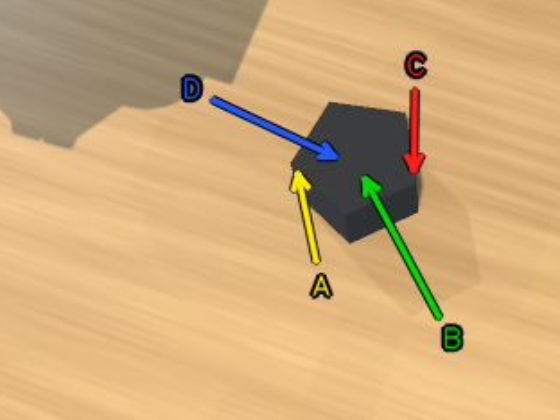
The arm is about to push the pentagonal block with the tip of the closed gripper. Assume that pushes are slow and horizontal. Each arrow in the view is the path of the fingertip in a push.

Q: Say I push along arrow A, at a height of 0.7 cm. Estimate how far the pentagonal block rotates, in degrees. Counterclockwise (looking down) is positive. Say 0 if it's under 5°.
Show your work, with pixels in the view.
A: The push goes from (316, 261) to (297, 174).
In the view, it goes mostly up.
The center of mass is at (359, 170). Projected to the push's height, it's at (360, 175).
The push's line passes left of the center of mass.
Pushing up, left of the center of mass, turns it clockwise.
Answer: -35
